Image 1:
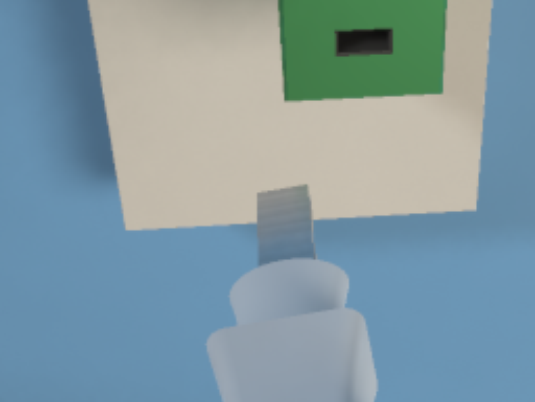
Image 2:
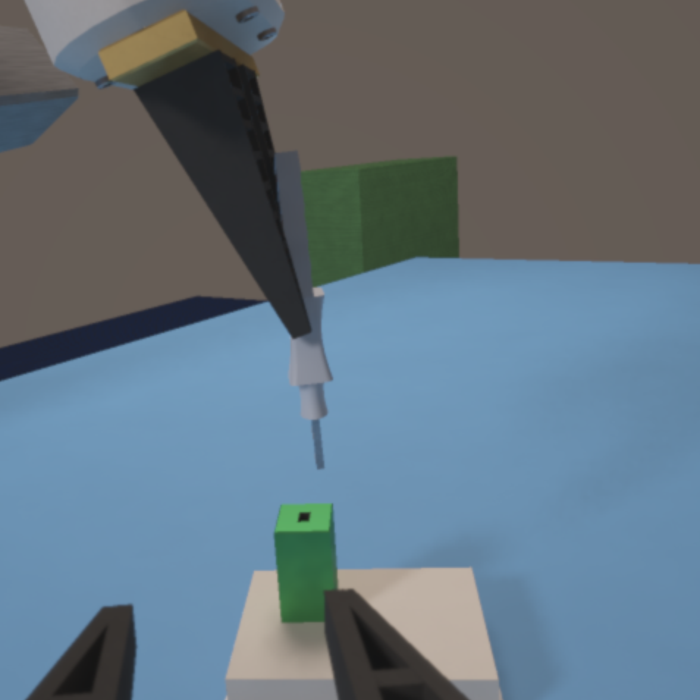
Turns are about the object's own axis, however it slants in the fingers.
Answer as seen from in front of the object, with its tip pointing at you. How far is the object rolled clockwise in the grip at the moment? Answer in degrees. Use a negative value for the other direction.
8
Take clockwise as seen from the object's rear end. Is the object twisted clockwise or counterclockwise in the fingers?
counterclockwise
